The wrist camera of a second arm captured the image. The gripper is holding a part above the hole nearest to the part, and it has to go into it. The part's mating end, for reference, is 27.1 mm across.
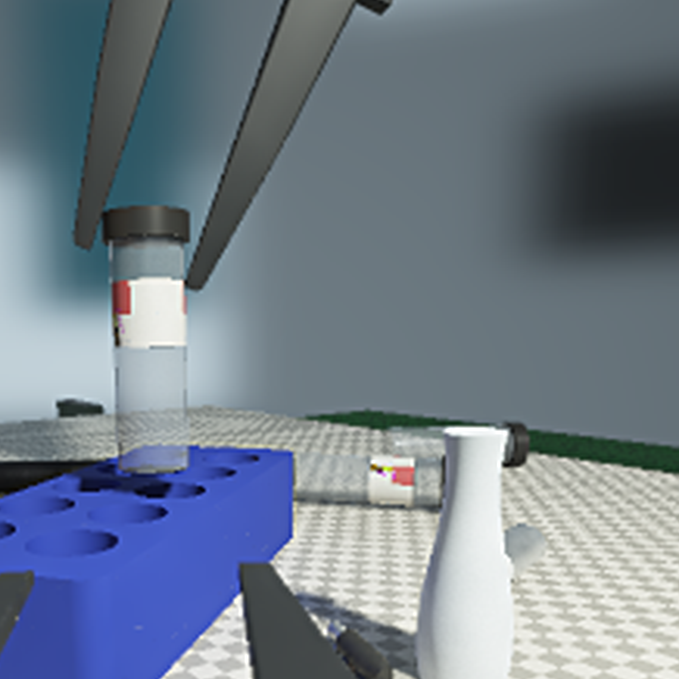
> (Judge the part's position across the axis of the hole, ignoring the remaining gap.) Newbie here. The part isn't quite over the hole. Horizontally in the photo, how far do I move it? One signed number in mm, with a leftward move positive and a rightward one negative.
-6.0 mm
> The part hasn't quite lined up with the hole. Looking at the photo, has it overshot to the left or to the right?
It has overshot to the left.
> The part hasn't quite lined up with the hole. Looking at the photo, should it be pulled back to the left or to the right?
It should be pulled back to the right.
